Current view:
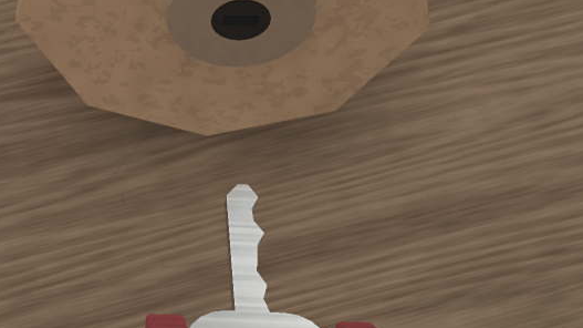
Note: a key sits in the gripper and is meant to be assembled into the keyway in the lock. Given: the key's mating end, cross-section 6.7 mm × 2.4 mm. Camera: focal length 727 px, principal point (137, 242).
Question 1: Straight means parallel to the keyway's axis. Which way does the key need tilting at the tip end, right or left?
Right

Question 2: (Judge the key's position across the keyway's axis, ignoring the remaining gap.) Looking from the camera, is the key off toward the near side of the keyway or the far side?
Far side

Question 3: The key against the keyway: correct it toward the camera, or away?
toward the camera

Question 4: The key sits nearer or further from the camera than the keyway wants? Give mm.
Further, 2.1 mm.

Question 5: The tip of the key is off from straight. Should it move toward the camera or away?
toward

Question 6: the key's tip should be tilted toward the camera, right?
yes

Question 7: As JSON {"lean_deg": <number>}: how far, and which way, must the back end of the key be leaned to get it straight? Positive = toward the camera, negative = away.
{"lean_deg": -11.6}
